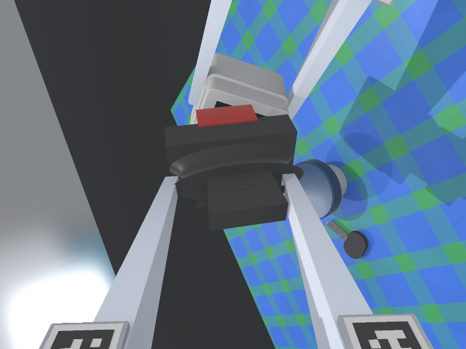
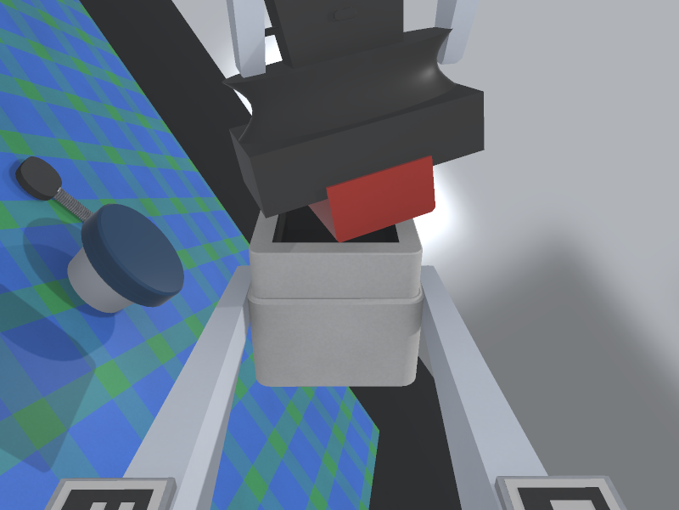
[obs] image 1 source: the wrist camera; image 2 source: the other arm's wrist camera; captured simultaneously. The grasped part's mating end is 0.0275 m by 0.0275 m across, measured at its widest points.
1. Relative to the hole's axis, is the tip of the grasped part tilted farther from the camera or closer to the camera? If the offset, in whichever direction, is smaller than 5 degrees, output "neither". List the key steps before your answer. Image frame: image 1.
If it were straight, the grasped part would be seen about 33° from end-on
It's seen about 35° from end-on
Its back end leans 35 - 33 = 2° farther from the camera, so its tip points closer to the camera
So: neither
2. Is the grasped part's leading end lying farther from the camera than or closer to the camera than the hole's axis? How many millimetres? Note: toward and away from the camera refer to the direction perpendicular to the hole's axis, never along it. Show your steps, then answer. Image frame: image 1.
Image 1: tip at (224, 129), hole at (236, 135)
Image 2: tip at (366, 208), hole at (335, 215)
Let g be the gap along the axis, d the offset away from image 1's camera, and s the offset to the right in image 1
s ≈ -6.5 mm
In image 1 it looks -3.6 mm out along the axis: 0.56 g + 0.83 d + 0.03 s = -3.6
In image 2 it looks 2.0 mm out along the axis: 0.9 g + 0.4 d - 0.14 s = 2.0
Solving: g = 4.3 mm, d = -7.0 mm
So: Closer, 7.0 mm
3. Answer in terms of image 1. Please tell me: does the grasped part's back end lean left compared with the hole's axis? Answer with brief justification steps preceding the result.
Tip at (224, 129)
50 mm back along its center line: (243, 197)
If it were straight, that would be at (222, 196)
The difference has a component of 20.5 px right
At about 2.46 px/mm, that's 20.5 / 2.46 = 8.3 mm
Its back end leans asin(8.3 / 50) = 10° that way, so its tip points left
So: No
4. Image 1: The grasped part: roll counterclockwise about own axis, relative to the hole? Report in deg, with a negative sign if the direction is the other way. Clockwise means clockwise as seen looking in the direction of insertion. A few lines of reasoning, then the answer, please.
Across its tip, its midline runs from (199, 131) to (249, 126)
Matched to the hole, that would run from (199, 124) to (247, 133)
So it's rolled about 20° counterclockwise
So: +20
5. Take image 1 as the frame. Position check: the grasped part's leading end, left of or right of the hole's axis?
Left
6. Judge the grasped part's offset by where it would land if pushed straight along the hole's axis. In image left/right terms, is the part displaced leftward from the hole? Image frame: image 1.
Yes
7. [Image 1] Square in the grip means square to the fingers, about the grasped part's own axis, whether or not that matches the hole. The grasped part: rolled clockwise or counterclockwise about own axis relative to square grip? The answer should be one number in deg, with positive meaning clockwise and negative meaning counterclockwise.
0
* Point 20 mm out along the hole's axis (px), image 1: (237, 158)
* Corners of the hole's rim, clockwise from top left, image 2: (285, 194), (385, 194), (395, 241), (275, 241)
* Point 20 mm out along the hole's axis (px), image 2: (335, 147)
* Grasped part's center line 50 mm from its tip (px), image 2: (336, 8)
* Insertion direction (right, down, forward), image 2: [0.00, 0.87, 0.50]
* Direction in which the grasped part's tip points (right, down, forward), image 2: [0.16, 0.84, 0.52]
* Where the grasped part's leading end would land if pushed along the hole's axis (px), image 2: (366, 222)
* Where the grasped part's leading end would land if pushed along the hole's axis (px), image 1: (224, 124)
